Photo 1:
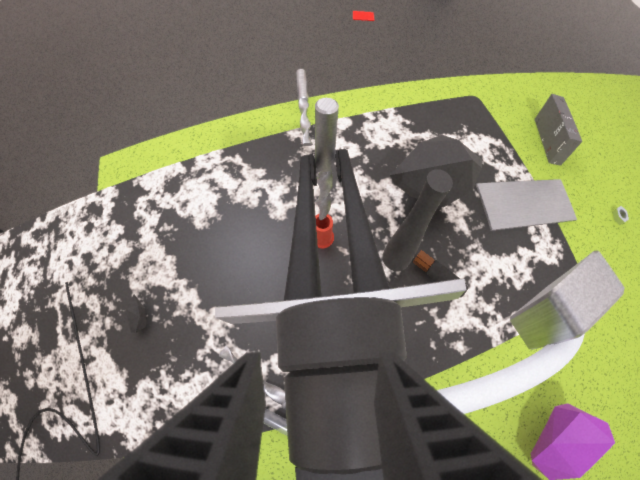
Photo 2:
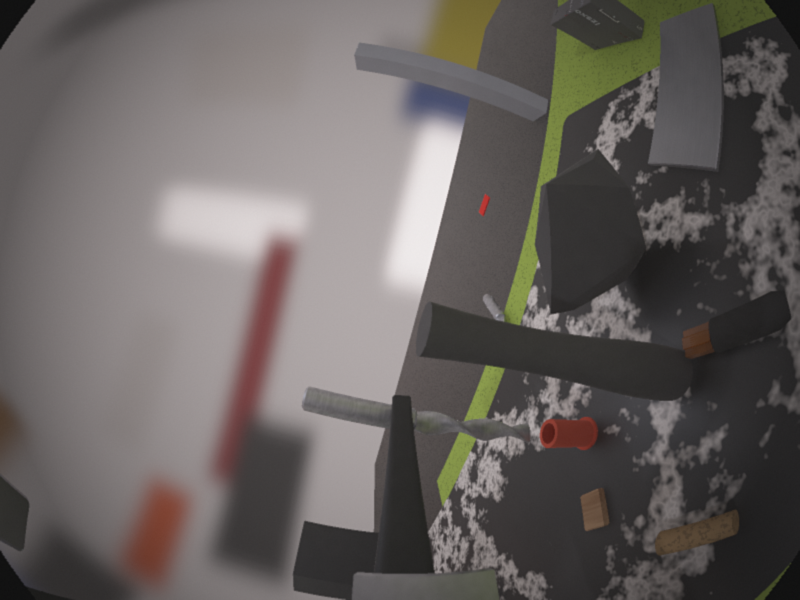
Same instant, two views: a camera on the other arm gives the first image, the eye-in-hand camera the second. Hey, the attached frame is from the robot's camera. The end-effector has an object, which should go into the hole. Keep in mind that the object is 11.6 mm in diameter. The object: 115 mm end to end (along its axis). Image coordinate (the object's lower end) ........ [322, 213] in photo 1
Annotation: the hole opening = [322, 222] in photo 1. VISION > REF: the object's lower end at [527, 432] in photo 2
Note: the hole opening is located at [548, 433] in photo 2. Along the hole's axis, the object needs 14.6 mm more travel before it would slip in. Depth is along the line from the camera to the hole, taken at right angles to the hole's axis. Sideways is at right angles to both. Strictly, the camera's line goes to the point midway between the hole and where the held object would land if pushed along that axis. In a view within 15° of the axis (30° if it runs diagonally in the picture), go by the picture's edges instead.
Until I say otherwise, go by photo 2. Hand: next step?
It's lined up and straight, so push it straight in.
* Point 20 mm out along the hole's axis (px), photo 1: [323, 210]
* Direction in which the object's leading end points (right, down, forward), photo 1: [-0.01, 0.40, 0.92]
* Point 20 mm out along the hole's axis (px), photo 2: [519, 432]
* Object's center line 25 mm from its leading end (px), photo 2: [487, 429]
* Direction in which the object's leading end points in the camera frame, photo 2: [0.97, 0.23, 0.10]
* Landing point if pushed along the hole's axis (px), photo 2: [548, 433]
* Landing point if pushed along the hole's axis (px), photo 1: [322, 222]
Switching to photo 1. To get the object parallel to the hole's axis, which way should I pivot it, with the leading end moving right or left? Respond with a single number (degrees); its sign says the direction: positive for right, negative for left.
0
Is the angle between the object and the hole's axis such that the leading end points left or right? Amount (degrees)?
0°
